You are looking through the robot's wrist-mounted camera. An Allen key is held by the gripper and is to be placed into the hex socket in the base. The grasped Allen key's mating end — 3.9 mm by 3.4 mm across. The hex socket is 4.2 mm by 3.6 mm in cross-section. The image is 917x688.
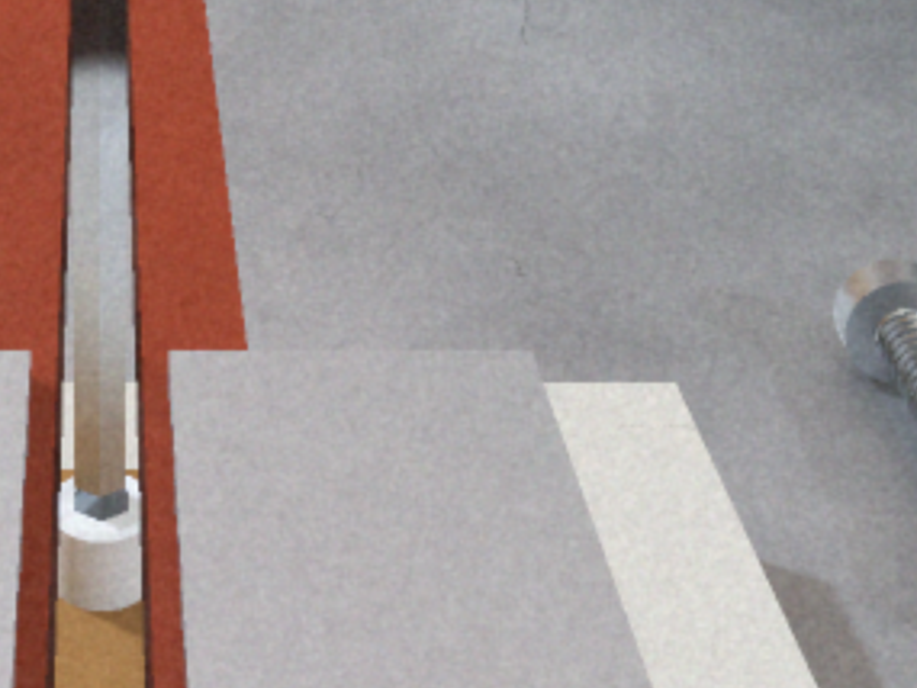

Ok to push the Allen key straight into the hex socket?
Yes. It's lined up and straight, so guide it straight in.
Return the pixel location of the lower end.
[100, 480]
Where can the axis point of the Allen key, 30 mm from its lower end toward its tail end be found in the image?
[99, 70]
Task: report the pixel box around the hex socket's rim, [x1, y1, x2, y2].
[74, 481, 128, 520]
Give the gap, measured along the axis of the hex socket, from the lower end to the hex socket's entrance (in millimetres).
1.5 mm
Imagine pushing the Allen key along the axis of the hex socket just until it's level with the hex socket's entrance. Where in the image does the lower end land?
[100, 500]
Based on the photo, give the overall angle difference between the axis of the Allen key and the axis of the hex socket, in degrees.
0°
